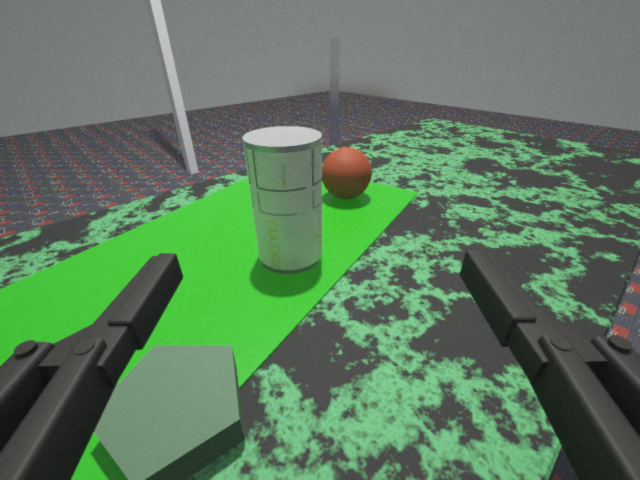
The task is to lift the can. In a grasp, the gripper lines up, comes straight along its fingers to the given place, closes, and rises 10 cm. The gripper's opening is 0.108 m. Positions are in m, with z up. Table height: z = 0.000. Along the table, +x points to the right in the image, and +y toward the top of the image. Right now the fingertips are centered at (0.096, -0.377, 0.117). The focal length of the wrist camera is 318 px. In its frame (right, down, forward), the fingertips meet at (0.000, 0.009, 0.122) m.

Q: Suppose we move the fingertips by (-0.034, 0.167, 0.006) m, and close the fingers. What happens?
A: It's held firmly, and lifts cleanly.

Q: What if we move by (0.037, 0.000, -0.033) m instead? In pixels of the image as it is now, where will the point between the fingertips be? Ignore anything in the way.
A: (405, 324)

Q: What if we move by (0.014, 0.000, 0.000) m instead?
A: (358, 263)
